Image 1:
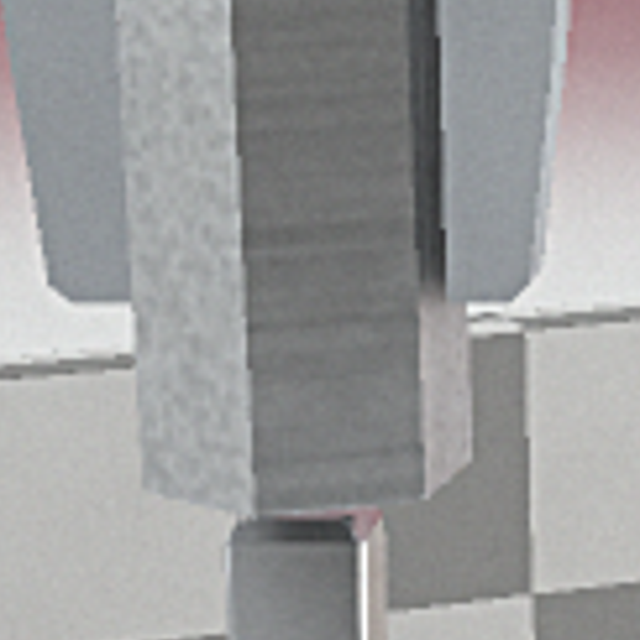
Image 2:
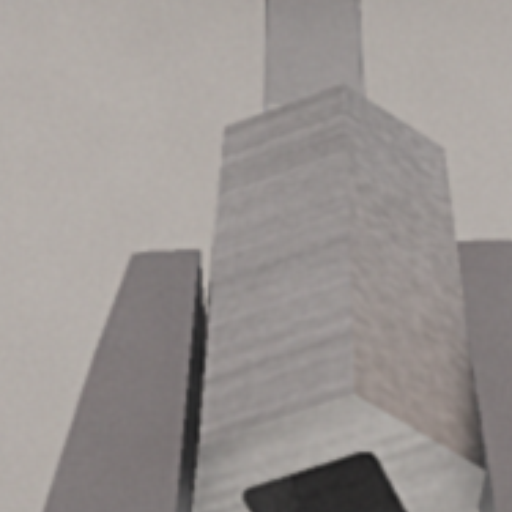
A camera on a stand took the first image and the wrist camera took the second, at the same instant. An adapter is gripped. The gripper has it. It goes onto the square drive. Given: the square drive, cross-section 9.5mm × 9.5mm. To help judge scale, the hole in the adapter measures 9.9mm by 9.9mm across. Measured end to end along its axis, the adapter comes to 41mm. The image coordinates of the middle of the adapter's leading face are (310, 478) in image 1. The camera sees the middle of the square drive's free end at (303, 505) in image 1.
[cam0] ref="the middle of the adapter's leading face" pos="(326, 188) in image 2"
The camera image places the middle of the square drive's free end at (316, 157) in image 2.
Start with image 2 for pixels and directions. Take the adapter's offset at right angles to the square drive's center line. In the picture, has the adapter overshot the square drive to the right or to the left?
It has overshot to the right.
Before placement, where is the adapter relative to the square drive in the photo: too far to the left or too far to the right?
It's too far to the right.
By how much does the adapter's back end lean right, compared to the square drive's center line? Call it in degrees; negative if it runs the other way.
0
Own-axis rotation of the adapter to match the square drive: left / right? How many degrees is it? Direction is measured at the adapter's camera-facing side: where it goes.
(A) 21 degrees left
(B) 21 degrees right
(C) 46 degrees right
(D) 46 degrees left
B
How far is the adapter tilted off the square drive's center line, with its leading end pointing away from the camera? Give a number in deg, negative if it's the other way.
-1
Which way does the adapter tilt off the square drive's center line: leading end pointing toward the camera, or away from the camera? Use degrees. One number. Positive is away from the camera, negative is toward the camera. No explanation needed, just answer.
-1
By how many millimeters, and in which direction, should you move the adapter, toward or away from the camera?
1.8 mm toward the camera
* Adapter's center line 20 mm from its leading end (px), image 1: (297, 188)
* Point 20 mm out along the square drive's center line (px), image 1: (293, 217)
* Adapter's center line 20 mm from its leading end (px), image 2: (329, 330)
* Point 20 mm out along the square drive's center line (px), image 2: (318, 289)
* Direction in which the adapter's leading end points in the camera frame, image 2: [0.01, -0.49, 0.87]
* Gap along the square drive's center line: 2.4 mm
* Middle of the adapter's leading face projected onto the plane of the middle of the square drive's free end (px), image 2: (326, 174)
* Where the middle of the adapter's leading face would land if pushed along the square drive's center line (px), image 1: (311, 511)
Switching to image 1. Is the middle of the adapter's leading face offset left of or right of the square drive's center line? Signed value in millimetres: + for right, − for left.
0.5
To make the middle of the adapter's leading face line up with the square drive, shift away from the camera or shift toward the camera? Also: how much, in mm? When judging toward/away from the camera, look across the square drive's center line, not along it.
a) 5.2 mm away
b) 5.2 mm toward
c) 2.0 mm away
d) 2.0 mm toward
c
